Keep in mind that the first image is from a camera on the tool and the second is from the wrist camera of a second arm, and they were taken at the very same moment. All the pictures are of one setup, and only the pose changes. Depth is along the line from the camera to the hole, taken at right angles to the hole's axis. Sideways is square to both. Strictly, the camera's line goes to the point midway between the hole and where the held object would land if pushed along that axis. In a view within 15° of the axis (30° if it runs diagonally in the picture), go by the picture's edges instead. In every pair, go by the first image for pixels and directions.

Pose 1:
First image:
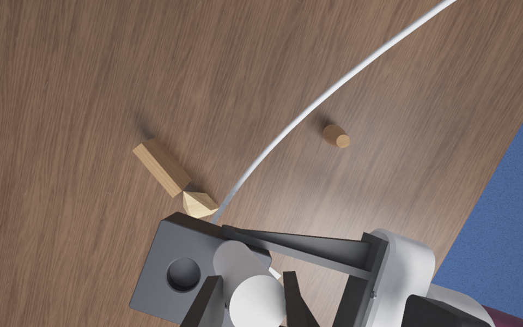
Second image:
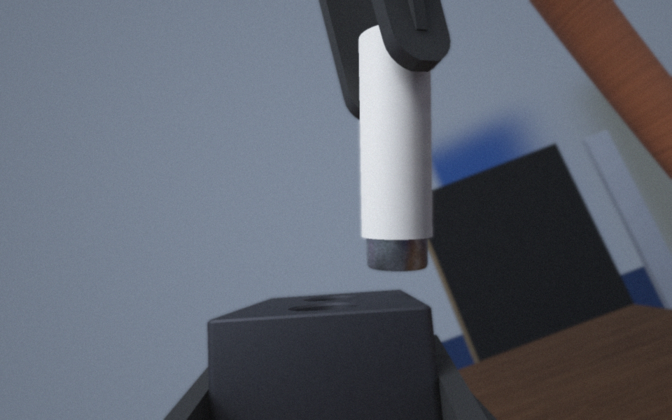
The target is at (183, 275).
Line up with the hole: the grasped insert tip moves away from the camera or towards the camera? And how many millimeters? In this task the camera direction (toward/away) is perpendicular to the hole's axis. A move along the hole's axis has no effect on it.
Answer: away, 20 mm
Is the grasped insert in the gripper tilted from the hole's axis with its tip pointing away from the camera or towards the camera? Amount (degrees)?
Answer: away, 4 deg
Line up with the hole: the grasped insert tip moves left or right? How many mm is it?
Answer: left, 20 mm
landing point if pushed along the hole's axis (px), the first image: (230, 251)
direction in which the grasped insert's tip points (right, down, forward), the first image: [-0.25, 0.04, 0.97]
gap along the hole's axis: 9 mm

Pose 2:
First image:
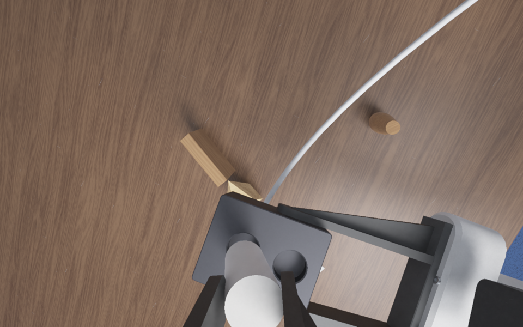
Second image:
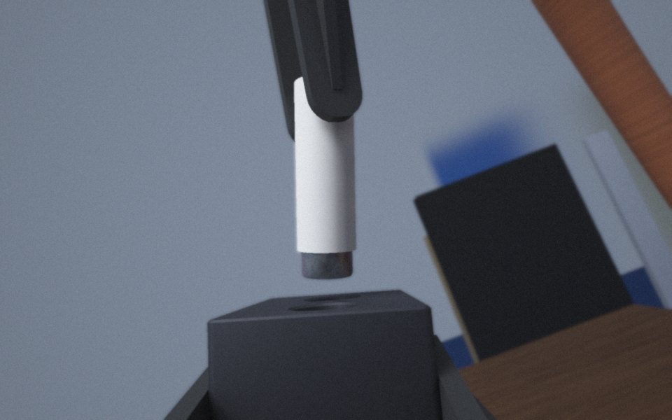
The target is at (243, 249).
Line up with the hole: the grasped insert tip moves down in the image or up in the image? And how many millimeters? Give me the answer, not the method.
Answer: up, 1 mm
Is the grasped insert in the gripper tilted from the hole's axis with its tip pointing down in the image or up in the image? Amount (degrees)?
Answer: 0 deg
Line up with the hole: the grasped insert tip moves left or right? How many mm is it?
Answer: left, 1 mm
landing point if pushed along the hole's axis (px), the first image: (244, 252)
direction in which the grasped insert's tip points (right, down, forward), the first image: [-0.12, 0.05, 0.99]
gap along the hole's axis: 7 mm

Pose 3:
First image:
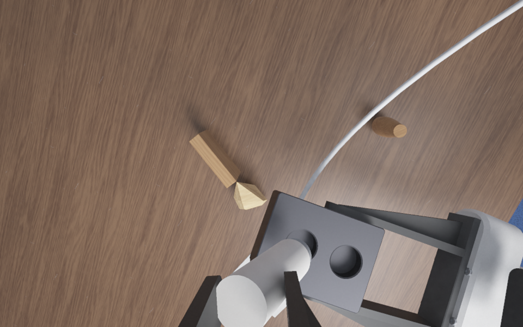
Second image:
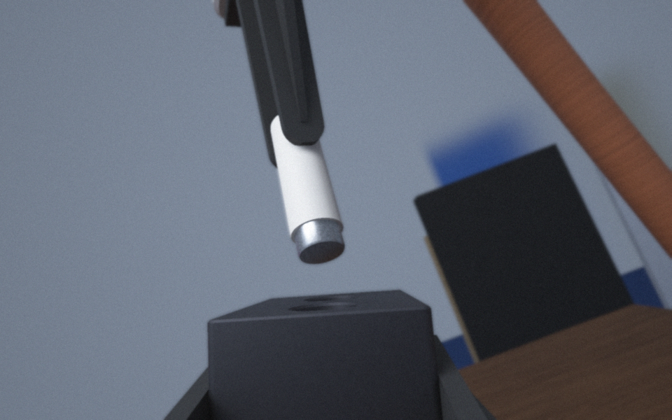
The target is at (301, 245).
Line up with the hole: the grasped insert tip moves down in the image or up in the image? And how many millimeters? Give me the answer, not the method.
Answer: up, 1 mm
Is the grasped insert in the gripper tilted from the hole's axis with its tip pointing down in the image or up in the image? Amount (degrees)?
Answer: up, 2 deg
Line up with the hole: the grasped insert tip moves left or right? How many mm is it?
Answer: right, 6 mm
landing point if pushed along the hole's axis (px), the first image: (291, 247)
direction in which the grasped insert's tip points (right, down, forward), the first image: [0.39, 0.01, 0.92]
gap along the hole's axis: 15 mm
